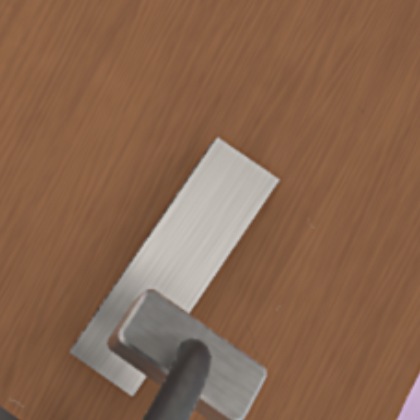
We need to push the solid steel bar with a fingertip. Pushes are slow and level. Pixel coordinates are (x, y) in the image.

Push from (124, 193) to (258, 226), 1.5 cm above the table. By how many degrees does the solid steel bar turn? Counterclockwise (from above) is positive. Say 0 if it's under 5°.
-38
